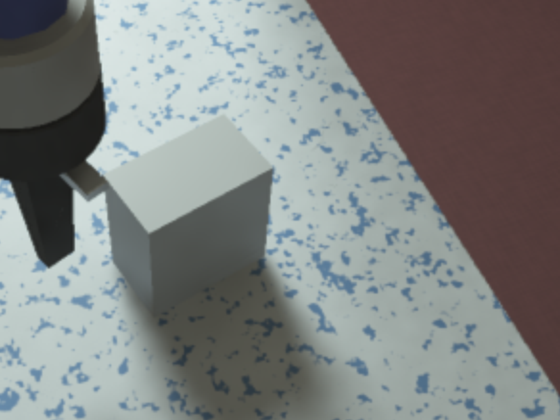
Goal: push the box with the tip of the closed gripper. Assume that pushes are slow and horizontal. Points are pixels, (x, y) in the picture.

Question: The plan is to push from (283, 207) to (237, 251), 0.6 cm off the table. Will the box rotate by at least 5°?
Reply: Yes.
